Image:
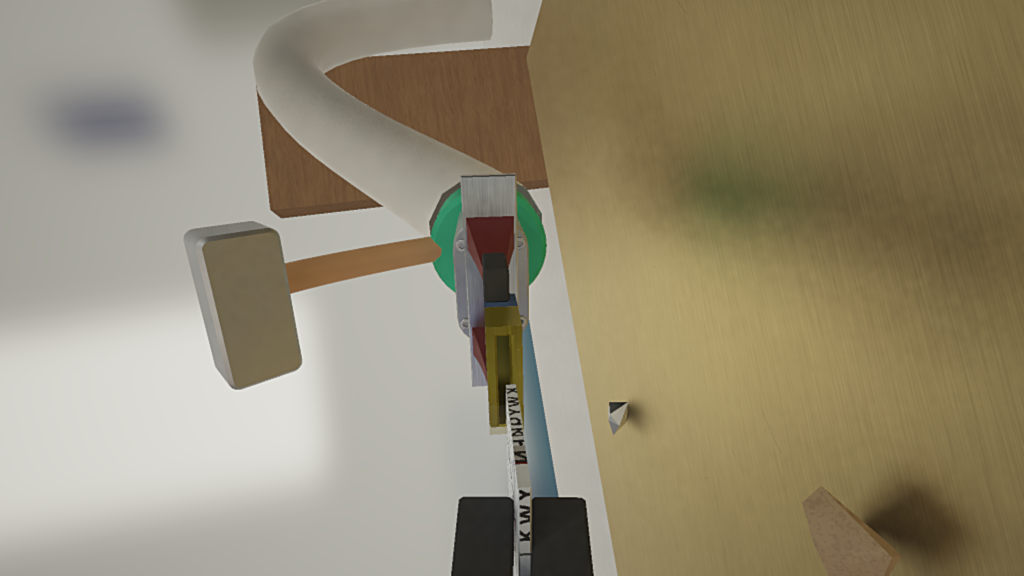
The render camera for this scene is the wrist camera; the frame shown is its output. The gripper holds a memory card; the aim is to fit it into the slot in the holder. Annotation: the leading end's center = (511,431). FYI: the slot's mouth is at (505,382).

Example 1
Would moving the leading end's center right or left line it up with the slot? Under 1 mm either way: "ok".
ok
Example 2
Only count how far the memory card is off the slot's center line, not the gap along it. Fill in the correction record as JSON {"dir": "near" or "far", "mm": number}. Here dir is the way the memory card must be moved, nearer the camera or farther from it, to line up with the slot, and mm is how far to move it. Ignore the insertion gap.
{"dir": "near", "mm": 2.7}
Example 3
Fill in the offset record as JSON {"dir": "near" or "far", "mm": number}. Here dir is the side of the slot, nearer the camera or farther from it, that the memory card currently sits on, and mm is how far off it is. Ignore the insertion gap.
{"dir": "far", "mm": 2.7}
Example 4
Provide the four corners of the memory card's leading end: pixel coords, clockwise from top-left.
(505,384), (515,384), (516,475), (507,476)
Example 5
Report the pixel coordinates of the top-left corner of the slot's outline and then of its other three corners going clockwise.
(496,337), (511,336), (513,424), (499,425)
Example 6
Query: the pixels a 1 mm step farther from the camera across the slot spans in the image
3.4
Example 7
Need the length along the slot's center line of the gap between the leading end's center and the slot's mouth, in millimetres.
17.1 mm
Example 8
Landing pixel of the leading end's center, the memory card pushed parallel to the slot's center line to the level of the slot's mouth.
(506,391)
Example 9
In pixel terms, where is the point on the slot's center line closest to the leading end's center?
(509,421)
